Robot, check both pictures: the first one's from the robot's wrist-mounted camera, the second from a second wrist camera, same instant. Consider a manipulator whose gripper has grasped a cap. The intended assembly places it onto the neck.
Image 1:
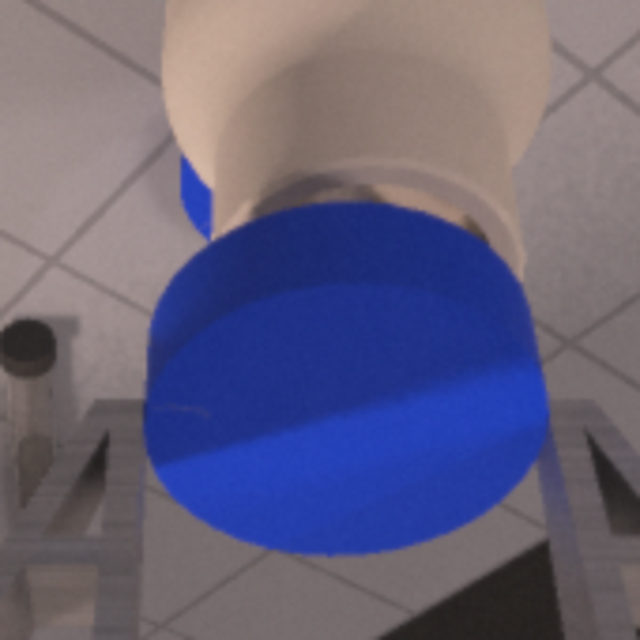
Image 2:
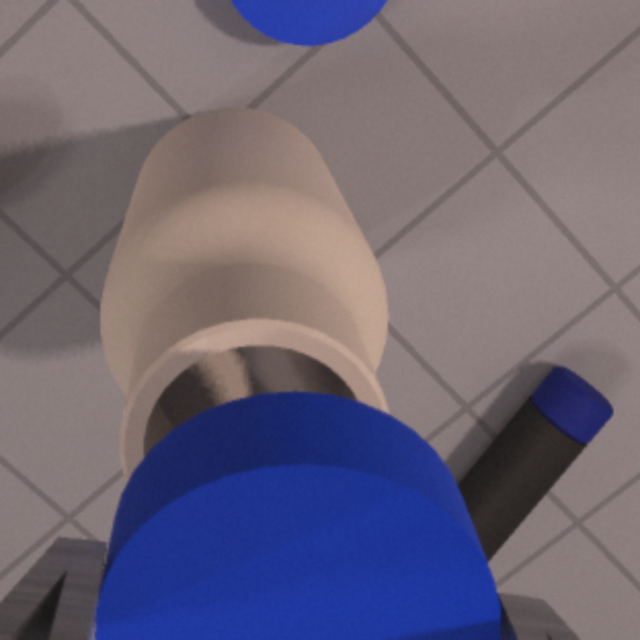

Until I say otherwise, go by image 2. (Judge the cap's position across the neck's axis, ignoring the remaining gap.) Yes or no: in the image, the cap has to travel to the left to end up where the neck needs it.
Yes

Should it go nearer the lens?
Yes

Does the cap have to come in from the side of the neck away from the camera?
Yes

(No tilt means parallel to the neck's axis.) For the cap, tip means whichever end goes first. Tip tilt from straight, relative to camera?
2° toward the camera.

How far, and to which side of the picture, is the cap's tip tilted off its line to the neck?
2° to the right
